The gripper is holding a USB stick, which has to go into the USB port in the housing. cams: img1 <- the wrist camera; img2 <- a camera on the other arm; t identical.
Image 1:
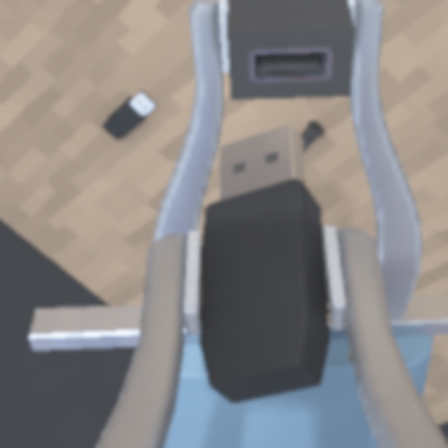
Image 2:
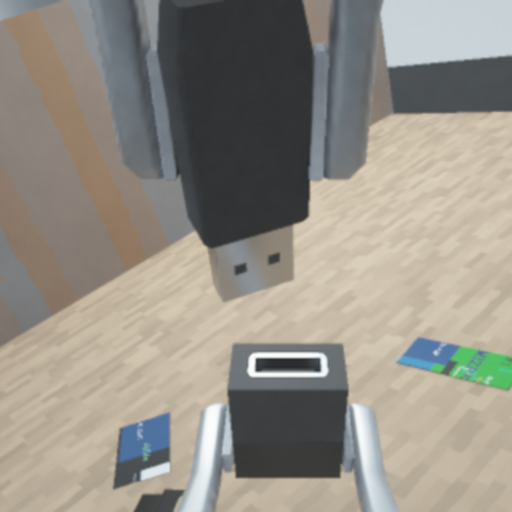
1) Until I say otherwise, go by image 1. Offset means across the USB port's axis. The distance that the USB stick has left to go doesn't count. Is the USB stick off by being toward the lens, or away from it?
Away from the lens, 2.1 mm.
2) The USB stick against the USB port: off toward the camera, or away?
away
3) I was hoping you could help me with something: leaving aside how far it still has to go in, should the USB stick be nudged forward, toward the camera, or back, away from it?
forward
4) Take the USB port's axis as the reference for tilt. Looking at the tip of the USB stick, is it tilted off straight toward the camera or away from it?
Toward
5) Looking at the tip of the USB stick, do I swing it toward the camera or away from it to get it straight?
Away
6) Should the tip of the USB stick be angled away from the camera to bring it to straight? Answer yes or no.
yes
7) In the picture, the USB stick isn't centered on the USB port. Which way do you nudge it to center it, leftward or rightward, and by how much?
Rightward, 5.4 mm
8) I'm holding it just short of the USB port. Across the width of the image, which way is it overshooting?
To the left.
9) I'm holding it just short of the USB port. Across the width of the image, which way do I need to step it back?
To the right.
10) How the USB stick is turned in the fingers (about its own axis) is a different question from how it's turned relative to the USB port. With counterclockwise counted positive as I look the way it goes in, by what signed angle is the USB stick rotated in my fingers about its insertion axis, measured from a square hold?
24.5°
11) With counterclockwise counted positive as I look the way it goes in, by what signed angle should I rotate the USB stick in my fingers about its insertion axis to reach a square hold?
-24.5°
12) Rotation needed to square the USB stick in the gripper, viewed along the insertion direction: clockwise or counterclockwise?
Clockwise
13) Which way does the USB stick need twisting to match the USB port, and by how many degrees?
Clockwise, 24.3°
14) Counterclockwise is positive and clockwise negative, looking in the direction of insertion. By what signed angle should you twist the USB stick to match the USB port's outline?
-24.3°
